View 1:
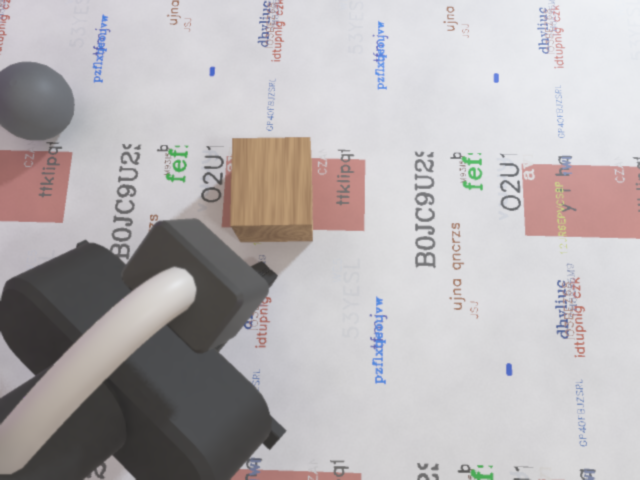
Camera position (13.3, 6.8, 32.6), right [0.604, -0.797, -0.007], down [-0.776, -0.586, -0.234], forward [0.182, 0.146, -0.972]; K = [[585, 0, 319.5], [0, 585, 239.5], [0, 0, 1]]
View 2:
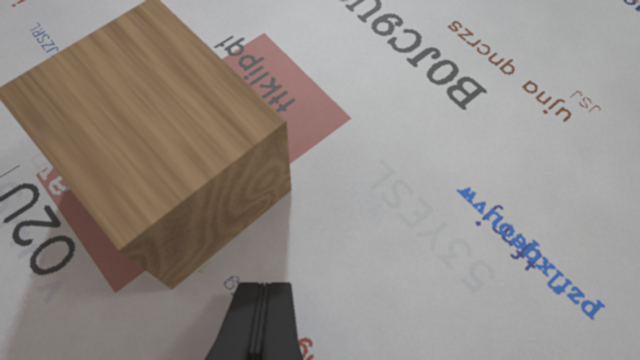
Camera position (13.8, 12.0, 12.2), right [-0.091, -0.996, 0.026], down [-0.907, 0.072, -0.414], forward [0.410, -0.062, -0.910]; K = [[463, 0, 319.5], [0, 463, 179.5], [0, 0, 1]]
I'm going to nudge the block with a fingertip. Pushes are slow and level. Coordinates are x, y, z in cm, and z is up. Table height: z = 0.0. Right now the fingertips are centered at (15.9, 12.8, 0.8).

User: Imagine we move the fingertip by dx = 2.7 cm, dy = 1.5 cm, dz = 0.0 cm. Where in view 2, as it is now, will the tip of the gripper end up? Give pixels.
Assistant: (202, 199)

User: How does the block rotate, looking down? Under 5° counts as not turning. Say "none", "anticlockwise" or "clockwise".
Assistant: none

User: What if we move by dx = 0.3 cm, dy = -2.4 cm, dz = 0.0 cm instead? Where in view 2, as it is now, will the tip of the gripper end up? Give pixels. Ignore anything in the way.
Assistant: (362, 278)
